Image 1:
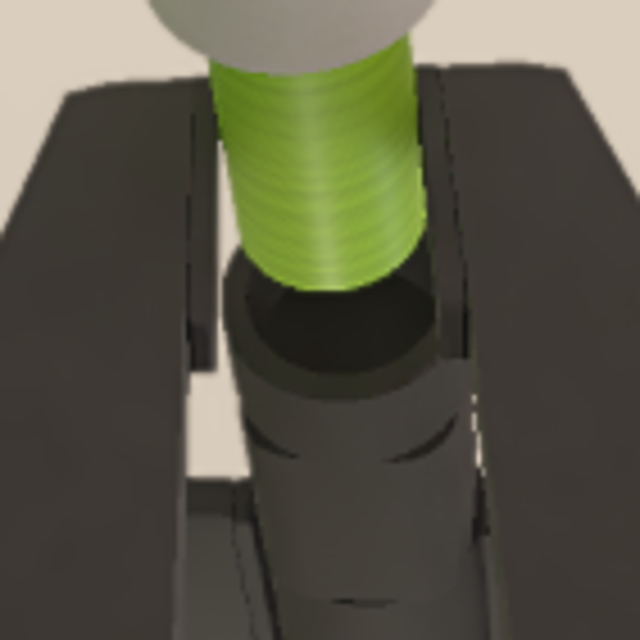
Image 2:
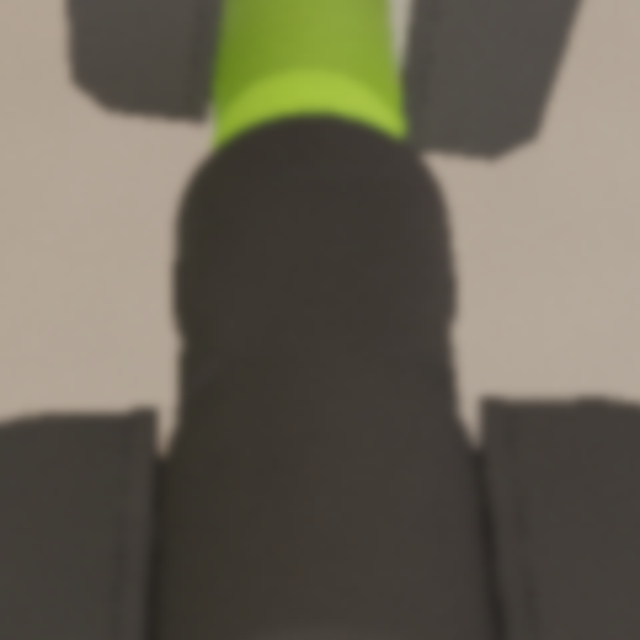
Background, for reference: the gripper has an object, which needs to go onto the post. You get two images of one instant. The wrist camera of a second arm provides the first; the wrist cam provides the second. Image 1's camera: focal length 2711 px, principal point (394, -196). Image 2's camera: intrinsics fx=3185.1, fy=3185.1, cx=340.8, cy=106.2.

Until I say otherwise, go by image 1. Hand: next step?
It's lined up and straight, so slide it straight on.
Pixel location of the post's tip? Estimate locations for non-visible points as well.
(333, 228)
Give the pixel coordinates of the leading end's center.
(344, 289)
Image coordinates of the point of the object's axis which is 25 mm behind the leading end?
(369, 476)
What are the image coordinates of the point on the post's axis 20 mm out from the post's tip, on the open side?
(354, 389)
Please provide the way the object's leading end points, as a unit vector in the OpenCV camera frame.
[-0.06, -0.69, -0.72]
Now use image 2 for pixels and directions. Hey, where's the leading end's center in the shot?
(312, 232)
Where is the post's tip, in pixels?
(308, 173)
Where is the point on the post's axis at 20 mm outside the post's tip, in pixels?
(312, 326)
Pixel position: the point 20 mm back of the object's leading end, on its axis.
(317, 397)
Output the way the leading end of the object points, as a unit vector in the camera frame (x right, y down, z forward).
[-0.02, -0.43, 0.90]
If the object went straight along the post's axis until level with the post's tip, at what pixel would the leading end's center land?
(311, 177)
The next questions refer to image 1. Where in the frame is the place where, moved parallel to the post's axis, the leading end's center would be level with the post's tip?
(336, 225)
